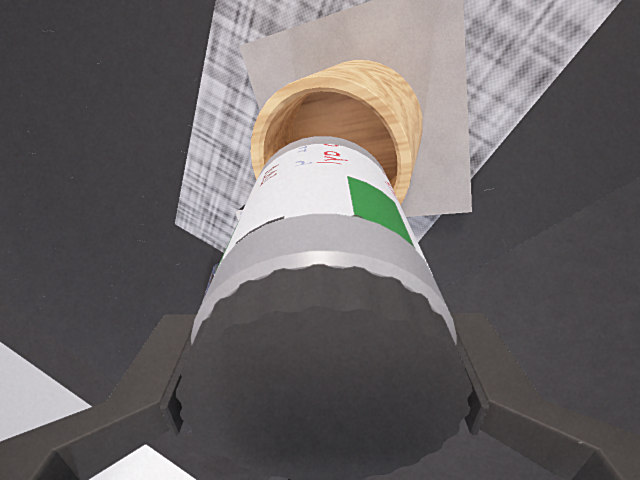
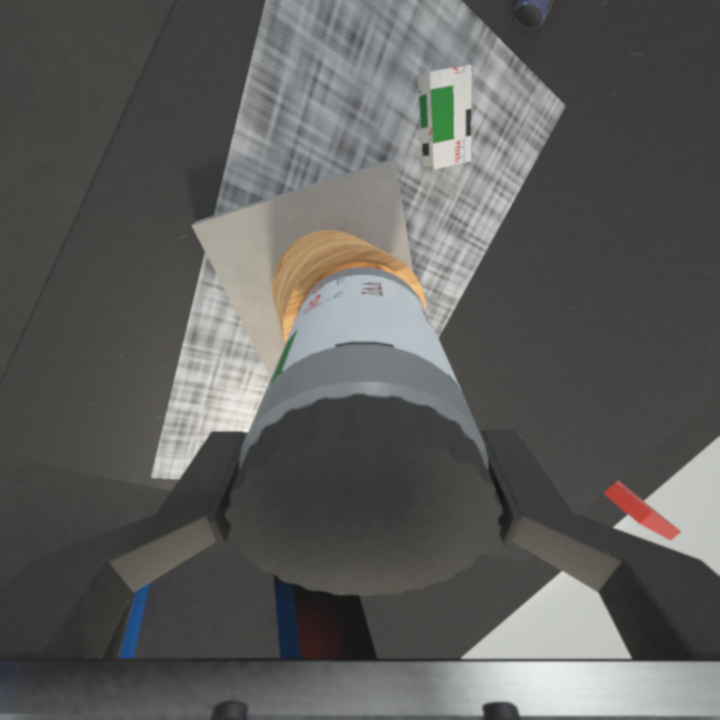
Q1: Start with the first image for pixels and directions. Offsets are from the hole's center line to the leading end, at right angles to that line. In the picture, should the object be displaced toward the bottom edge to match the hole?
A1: No

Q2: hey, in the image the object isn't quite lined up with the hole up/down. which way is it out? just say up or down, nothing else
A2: down

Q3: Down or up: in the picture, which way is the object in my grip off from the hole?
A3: down

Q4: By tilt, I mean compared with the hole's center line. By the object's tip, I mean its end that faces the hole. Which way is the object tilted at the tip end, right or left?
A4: Left

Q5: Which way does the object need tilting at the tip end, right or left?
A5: Right

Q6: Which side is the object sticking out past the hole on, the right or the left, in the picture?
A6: right

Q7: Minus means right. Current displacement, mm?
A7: -5.8 mm

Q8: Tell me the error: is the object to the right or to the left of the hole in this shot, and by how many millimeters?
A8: To the right, 5.8 millimeters
